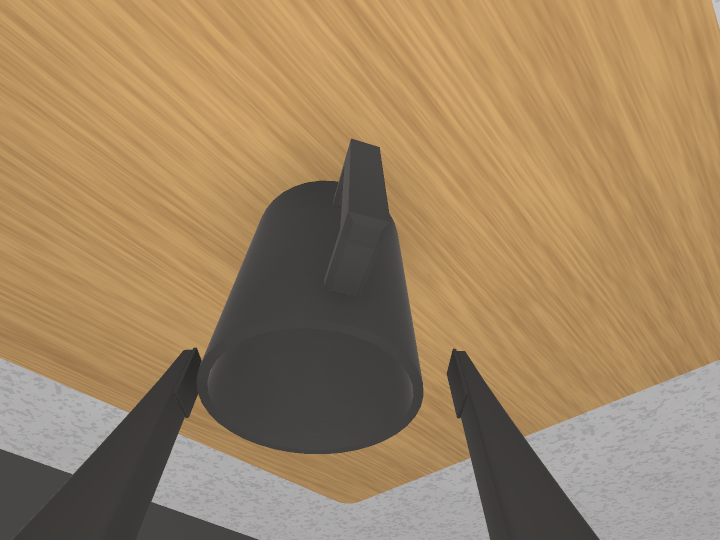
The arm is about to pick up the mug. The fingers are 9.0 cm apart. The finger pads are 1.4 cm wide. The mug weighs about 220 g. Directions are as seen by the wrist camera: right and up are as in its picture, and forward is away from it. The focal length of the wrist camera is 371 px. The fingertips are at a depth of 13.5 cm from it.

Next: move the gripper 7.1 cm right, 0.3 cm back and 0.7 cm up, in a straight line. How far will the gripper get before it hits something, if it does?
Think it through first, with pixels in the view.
Path of the gripper's tip: [326, 360] to [524, 343]
Height above the table: 8.1 cm to 7.9 cm
After 0.3 cm, a finger hits the mug at [197, 391].
Answer: About 0.3 cm

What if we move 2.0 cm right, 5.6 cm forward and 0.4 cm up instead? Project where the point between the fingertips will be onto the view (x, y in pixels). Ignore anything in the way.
[374, 326]

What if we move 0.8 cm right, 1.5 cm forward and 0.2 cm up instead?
[349, 346]

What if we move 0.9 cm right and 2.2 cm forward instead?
[352, 348]

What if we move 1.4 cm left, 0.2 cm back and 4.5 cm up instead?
[288, 237]

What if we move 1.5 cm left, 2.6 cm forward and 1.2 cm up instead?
[296, 317]

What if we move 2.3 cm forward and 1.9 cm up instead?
[331, 302]

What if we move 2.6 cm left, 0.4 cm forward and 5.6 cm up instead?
[257, 209]

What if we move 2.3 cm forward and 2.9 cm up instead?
[331, 278]
